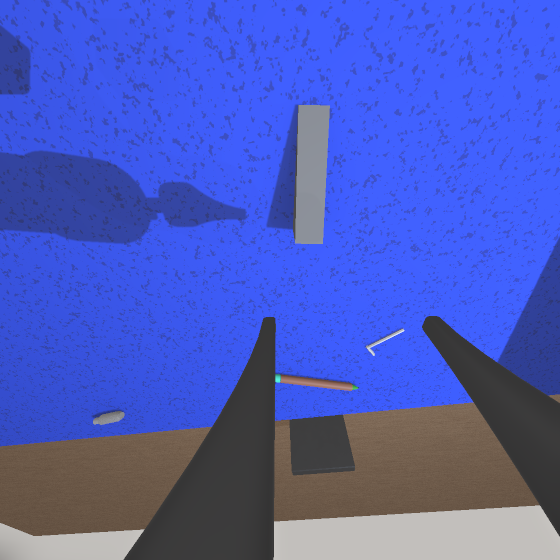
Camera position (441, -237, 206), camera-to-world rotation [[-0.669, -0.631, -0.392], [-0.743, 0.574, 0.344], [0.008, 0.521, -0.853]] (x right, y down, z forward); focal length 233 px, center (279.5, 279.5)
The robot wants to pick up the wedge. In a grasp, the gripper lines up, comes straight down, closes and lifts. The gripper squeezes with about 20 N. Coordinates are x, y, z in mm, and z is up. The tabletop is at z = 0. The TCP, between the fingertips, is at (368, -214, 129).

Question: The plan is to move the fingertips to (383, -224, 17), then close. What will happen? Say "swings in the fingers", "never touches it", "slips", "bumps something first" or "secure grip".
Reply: secure grip
